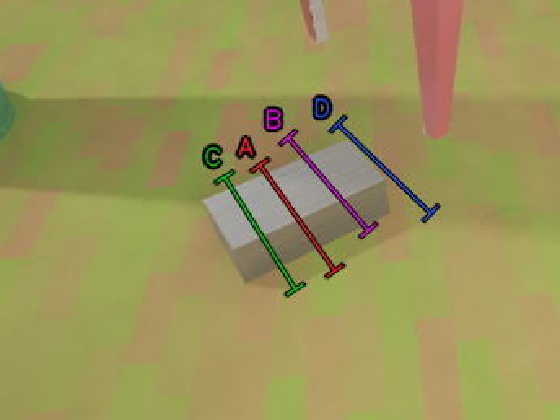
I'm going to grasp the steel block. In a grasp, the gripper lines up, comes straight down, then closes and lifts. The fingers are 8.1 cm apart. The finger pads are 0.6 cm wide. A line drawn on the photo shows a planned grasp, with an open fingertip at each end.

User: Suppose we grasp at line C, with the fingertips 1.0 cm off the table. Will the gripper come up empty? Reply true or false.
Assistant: false
